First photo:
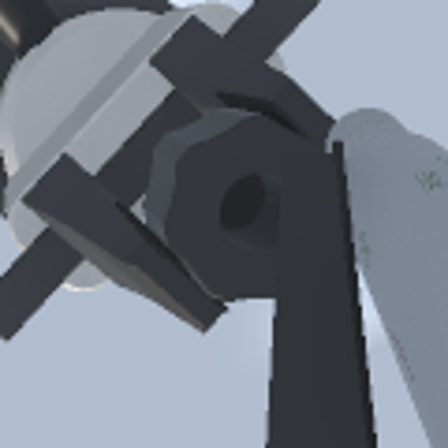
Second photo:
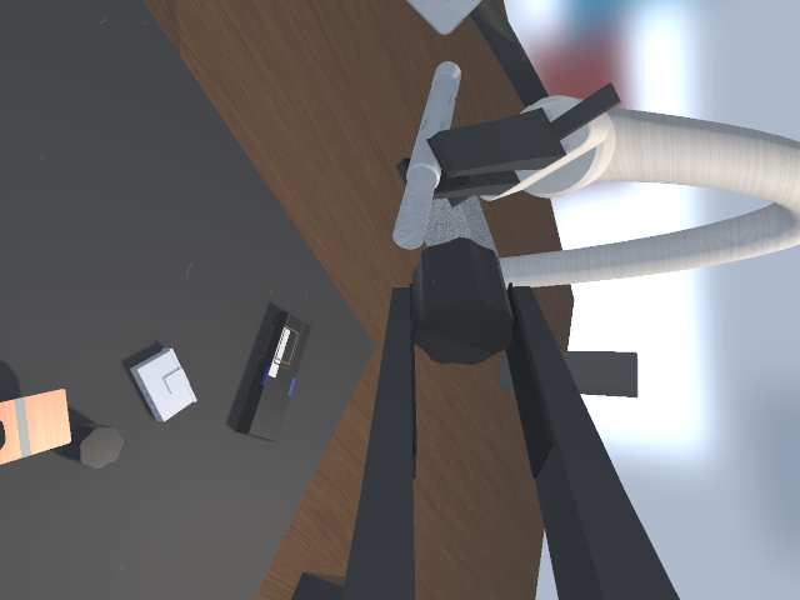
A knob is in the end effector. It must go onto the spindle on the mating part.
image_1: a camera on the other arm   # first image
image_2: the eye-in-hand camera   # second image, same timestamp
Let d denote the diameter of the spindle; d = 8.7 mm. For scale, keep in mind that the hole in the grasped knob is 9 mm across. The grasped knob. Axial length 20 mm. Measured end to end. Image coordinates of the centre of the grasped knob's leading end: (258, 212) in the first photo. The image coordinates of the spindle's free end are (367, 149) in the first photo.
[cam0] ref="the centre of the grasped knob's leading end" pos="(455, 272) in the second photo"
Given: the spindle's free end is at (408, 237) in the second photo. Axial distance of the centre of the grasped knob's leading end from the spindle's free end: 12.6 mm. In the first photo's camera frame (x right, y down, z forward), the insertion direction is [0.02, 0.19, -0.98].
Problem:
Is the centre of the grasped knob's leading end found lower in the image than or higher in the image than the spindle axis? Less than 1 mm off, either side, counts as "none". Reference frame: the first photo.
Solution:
lower

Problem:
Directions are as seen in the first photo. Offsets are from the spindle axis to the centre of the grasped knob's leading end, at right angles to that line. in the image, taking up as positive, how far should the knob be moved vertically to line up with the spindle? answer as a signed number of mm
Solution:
+8.9 mm
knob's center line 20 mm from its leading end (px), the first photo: (226, 193)
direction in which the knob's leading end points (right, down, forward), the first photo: [0.21, 0.13, -0.97]
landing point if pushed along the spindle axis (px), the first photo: (259, 234)

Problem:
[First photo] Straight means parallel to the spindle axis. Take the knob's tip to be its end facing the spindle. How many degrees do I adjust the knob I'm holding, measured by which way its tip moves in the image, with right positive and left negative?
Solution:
-11°

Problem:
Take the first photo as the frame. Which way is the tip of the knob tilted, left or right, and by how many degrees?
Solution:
Right, 11 degrees
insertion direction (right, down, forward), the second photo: [0.18, -0.76, 0.62]
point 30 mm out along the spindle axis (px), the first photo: (344, 117)
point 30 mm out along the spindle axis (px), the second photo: (386, 325)
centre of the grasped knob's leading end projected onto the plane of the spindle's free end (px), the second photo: (460, 238)

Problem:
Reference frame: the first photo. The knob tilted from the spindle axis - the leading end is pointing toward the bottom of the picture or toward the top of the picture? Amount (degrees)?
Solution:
up, 3 degrees
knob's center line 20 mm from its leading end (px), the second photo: (463, 333)

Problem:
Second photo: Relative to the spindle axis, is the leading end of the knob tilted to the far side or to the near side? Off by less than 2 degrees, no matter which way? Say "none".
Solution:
far side

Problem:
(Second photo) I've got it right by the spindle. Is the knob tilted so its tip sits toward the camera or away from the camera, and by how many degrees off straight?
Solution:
Tip away from the camera, 7°

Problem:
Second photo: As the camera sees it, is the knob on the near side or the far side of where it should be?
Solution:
the near side

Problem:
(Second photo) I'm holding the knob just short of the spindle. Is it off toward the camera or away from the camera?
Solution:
It's off toward the camera.

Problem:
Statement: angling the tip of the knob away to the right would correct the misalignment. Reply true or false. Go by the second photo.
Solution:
true

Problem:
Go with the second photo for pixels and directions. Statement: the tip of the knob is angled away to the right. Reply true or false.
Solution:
false
